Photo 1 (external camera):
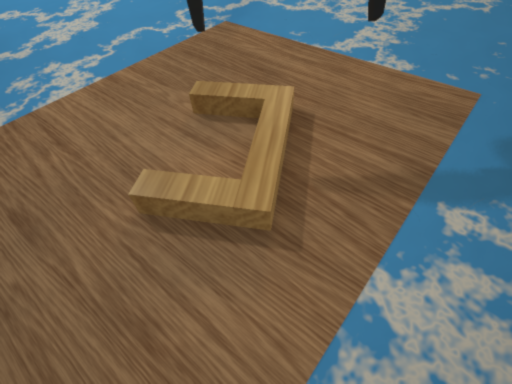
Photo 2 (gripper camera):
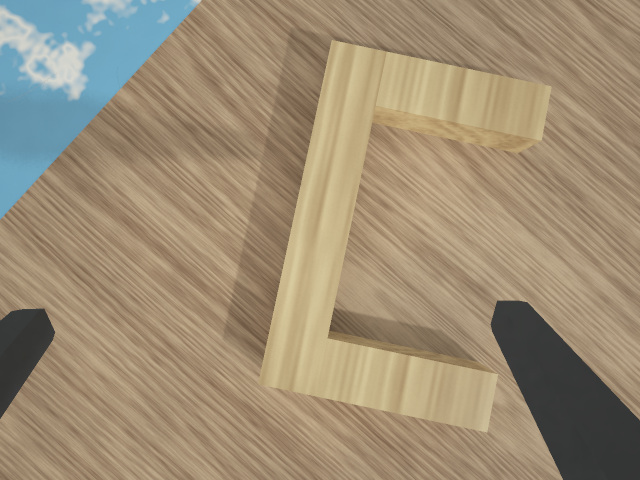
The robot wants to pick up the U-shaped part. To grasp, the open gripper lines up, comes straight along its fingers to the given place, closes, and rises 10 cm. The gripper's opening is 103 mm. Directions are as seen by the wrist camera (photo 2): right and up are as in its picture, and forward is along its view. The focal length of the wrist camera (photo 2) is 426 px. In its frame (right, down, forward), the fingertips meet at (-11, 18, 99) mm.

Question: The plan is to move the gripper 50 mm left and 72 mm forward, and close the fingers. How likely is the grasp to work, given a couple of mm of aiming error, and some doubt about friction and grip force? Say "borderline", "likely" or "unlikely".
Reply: unlikely

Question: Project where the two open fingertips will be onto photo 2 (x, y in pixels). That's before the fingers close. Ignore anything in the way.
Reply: (40, 285) and (297, 281)

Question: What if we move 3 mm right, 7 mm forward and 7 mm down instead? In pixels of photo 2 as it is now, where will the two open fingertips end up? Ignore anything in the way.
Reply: (80, 344) and (493, 337)

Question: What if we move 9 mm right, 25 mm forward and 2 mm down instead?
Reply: (136, 312) and (490, 306)

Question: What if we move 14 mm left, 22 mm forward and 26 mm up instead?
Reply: (48, 214) and (412, 209)

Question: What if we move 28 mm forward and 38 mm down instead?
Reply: (110, 429) and (455, 421)
